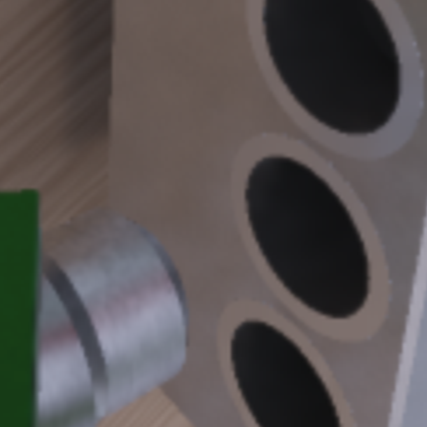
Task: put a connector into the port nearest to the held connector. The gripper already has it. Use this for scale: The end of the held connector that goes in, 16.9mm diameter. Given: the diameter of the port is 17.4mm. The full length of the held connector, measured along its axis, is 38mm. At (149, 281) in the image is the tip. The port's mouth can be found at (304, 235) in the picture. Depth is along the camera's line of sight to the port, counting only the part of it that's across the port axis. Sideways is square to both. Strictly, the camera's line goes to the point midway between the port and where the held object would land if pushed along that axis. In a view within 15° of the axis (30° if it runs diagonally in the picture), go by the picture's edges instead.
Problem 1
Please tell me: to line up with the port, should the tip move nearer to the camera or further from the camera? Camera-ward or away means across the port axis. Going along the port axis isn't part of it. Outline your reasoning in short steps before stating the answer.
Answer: Tip at (149, 281), port at (304, 235)
Gap along the axis ≈ 17.7 mm
Pushed straight in, it lands at (276, 209)
Its miss has a component of 11.0 px further from the camera
Scale that way ≈ 5.41 px/mm
Offset = 11.0 / 5.41 = 2.0 mm
=> nearer
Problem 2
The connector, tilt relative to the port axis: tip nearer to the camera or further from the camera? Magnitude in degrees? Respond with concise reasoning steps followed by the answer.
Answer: Tip at (149, 281)
10 mm back along its center line: (67, 325)
If it were straight, that would be at (67, 327)
The difference has a component of 0.6 px nearer to the camera
At about 4.3 px/mm, that's 0.6 / 4.3 = 0.1 mm
Its tail end leans asin(0.1 / 10) = 1° that way, so its tip points further from the camera
=> 1° further
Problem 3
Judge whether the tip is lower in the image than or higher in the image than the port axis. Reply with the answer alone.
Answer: higher
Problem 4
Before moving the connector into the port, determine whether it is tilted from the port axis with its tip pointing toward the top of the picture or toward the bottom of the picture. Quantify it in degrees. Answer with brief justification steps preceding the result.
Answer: Tip at (149, 281)
10 mm back along its center line: (67, 325)
If it were straight, that would be at (67, 327)
The difference has a component of 1.4 px toward the top of the picture
At about 11.45 px/mm, that's 1.4 / 11.45 = 0.1 mm
Its tail end leans asin(0.1 / 10) = 1° that way, so its tip points toward the bottom of the picture
=> 1° down
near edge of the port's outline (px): (349, 211)
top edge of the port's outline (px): (260, 160)
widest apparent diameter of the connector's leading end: 128 px
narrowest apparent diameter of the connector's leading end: 57 px
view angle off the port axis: 54°
